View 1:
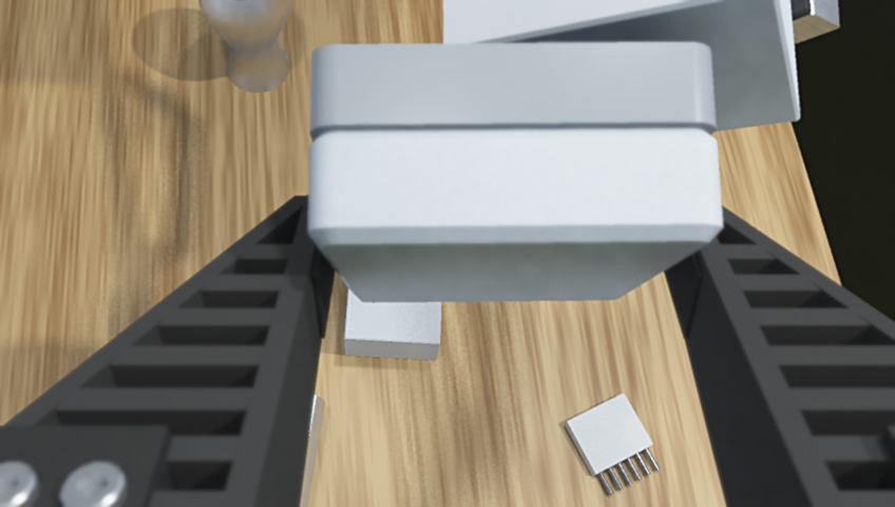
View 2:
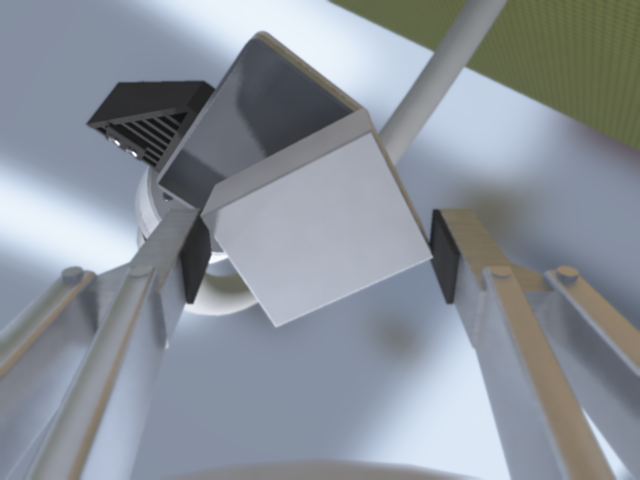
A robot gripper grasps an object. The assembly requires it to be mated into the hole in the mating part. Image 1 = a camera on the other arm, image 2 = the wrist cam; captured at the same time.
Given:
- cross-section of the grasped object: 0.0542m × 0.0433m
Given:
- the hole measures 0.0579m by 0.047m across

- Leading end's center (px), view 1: (642, 90)
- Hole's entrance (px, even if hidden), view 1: (496, 124)
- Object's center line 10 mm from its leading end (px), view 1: (639, 30)
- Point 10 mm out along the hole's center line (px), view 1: (495, 62)
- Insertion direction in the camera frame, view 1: [0.01, 0.98, -0.18]
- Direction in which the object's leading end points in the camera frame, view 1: [0.01, 0.98, -0.18]
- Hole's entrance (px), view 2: (263, 158)
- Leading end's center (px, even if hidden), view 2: (319, 202)
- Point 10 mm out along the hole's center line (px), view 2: (260, 168)
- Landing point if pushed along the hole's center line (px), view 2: (319, 196)
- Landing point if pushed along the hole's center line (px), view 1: (644, 124)

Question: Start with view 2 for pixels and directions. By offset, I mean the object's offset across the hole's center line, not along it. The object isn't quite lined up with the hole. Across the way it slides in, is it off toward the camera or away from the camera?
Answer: away

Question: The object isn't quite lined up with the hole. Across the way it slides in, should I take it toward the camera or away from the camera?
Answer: toward

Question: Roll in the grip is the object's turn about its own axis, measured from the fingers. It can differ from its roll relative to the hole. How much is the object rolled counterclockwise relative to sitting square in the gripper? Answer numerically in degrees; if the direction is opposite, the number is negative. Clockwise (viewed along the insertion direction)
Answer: 28

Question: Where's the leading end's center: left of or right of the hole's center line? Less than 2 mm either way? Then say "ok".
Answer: Right

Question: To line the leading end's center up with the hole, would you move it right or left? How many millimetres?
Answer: 20 mm left

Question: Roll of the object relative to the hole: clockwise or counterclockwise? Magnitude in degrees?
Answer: 25 degrees clockwise

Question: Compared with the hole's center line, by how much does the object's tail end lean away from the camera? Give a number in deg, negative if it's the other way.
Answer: 0

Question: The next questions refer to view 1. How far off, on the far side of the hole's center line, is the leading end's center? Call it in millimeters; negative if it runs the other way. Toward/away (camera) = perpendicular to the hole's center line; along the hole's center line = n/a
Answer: 4

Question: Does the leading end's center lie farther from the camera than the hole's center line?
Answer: Yes

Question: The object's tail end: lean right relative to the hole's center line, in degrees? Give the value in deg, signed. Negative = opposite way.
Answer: 0
